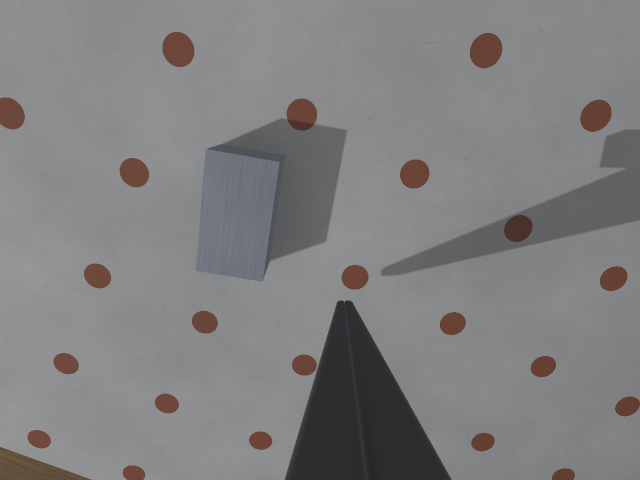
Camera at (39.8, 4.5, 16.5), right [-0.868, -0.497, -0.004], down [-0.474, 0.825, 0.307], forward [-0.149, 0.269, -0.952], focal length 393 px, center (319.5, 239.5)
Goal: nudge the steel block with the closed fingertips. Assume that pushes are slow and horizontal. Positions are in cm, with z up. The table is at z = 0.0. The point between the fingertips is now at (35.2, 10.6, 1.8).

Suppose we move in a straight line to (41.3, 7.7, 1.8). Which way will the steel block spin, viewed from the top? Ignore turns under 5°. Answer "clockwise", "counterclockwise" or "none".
counterclockwise
